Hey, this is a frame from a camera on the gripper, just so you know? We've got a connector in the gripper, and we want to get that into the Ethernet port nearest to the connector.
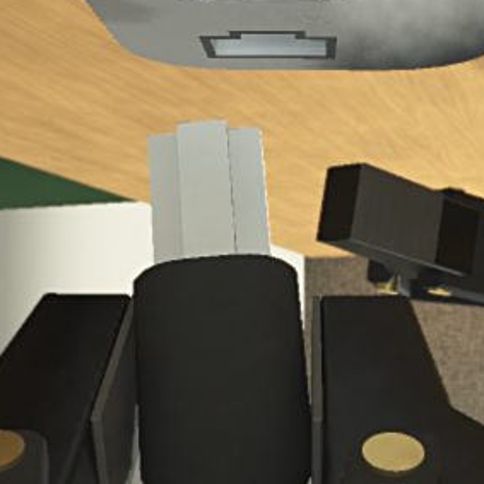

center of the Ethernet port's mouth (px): (269, 47)
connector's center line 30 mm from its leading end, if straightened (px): (206, 424)

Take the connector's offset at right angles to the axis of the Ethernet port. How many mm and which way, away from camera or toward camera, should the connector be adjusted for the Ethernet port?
2.1 mm away from the camera.

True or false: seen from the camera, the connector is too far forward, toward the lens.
True
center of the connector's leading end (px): (207, 143)
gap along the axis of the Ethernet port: 10.9 mm
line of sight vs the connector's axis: 63°
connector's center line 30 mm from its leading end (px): (225, 422)

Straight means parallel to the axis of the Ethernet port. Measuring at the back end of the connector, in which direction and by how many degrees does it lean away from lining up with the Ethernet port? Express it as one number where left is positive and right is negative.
-4°

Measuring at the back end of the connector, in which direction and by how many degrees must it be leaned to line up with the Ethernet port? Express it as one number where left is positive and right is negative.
+4°

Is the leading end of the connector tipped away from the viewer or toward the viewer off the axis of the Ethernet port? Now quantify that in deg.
away, 18°
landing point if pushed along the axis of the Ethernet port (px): (207, 41)
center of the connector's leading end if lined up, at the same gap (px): (269, 147)

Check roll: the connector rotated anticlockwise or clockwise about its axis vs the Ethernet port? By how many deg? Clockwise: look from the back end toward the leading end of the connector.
0°
